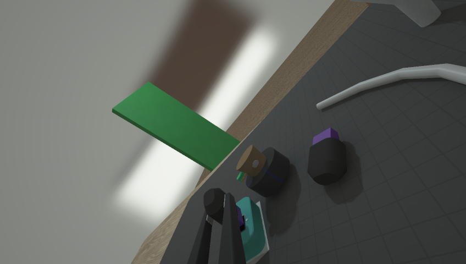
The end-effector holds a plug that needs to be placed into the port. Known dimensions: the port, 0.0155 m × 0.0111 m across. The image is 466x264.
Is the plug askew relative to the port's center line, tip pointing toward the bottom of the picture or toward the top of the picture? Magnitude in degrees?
3° up
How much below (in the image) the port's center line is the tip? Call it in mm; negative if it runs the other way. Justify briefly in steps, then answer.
Tip at (237, 219), port at (239, 225)
Gap along the axis ≈ 2.4 mm
Pushed straight in, it lands at (238, 220)
Its miss has a component of 3.1 px toward the top of the picture
Scale that way ≈ 1.27 px/mm
Offset = 3.1 / 1.27 = 2.4 mm
Answer: -2.4
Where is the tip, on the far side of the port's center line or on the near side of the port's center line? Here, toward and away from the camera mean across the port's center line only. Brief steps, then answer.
Tip at (237, 219), port at (239, 225)
Gap along the axis ≈ 2.4 mm
Pushed straight in, it lands at (238, 220)
Its miss has a component of 2.9 px to the far side
Scale that way ≈ 0.66 px/mm
Offset = 2.9 / 0.66 = 4.4 mm
Answer: far side
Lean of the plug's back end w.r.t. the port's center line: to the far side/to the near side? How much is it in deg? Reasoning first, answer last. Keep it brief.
Tip at (237, 219)
30 mm back along its center line: (214, 201)
If it were straight, that would be at (212, 196)
The difference has a component of 3.8 px to the near side
At about 0.49 px/mm, that's 3.8 / 0.49 = 7.8 mm
Its back end leans asin(7.8 / 30) = 15° that way, so its tip points to the far side
Answer: 15° to the near side
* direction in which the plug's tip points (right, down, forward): [0.58, 0.65, 0.49]
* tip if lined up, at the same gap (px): (237, 223)
